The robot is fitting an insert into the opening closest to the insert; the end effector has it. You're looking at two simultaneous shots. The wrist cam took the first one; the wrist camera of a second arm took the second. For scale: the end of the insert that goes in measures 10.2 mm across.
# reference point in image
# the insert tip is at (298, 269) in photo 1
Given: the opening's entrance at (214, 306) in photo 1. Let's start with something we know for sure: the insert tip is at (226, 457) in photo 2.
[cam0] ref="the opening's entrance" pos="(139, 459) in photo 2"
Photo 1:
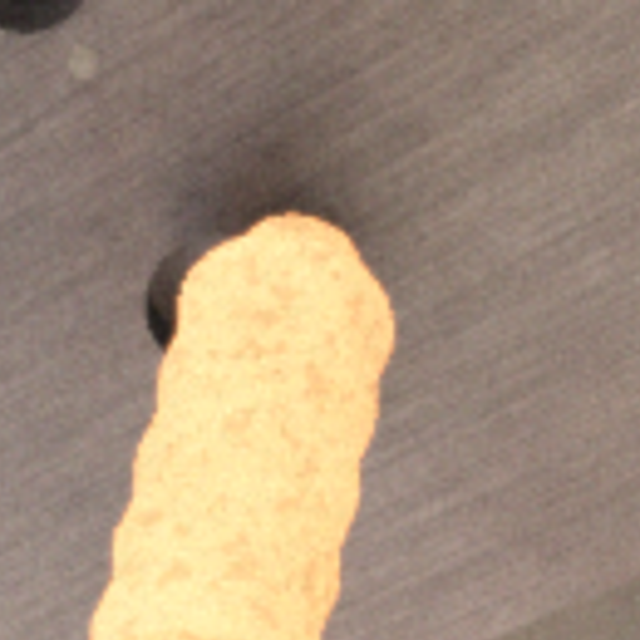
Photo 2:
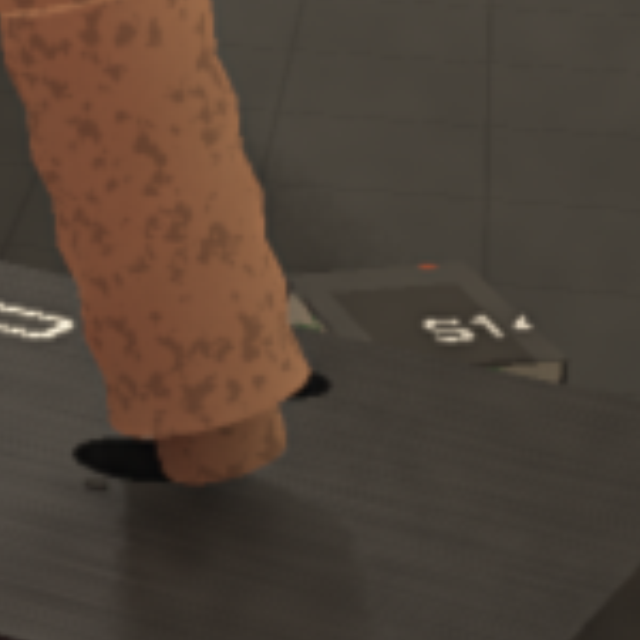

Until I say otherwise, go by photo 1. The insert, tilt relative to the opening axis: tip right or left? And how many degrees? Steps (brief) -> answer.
Tip at (298, 269)
30 mm back along its center line: (221, 586)
If it were straight, that would be at (311, 484)
The difference has a component of 93.2 px left
At about 14.63 px/mm, that's 93.2 / 14.63 = 6.4 mm
Its tail end leans asin(6.4 / 30) = 12° that way, so its tip points right
Final answer: Right, 12 deg
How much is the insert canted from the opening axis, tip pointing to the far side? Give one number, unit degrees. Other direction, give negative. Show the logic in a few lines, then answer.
Tip at (298, 269)
30 mm back along its center line: (221, 586)
If it were straight, that would be at (311, 484)
The difference has a component of 112.0 px to the far side
At about 13.01 px/mm, that's 112.0 / 13.01 = 8.6 mm
Its tail end leans asin(8.6 / 30) = 17° that way, so its tip points to the near side
Final answer: -17
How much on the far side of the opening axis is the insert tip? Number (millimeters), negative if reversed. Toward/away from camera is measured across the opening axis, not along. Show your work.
Photo 1: tip at (298, 269), opening at (214, 306)
Photo 2: tip at (226, 457), opening at (139, 459)
Let g be the gap along the axis, d the offset away from photo 1's camera, and s the offset to the right in photo 1
s ≈ 6.6 mm
In photo 1 it looks -2.4 mm out along the axis: 0.44 g + 0.9 d - 0.04 s = -2.4
In photo 2 it looks 0.9 mm out along the axis: 0.95 g - 0.22 d - 0.24 s = 0.9
Solving: g = 1.9 mm, d = -3.3 mm
Final answer: -3.3
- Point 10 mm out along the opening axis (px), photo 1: (214, 370)
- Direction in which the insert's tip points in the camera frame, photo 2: [0.29, 0.92, 0.28]
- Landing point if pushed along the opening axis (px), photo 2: (223, 479)
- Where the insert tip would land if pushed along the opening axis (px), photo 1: (298, 257)
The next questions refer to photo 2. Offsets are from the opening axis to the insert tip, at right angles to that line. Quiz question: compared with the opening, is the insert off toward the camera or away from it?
Toward it
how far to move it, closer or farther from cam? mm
farther, 2.6 mm
